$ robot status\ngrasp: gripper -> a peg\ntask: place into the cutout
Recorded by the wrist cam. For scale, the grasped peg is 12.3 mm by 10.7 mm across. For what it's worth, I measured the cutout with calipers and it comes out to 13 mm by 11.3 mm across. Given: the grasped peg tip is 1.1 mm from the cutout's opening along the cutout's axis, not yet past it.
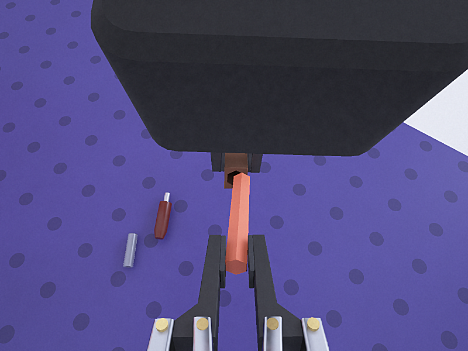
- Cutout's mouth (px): (235, 178)
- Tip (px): (241, 179)
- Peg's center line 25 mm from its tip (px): (240, 204)
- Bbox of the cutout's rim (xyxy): [227, 171, 244, 186]
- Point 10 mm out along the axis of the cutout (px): (235, 187)
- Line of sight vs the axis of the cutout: 34°
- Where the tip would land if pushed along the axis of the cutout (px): (241, 178)
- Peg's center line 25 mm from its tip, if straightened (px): (242, 203)
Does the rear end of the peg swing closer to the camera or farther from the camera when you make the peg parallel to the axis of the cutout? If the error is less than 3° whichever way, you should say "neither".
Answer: neither
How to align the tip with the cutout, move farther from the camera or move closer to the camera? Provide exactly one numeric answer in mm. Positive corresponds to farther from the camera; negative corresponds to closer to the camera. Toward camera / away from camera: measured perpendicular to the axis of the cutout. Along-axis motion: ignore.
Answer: -0.3
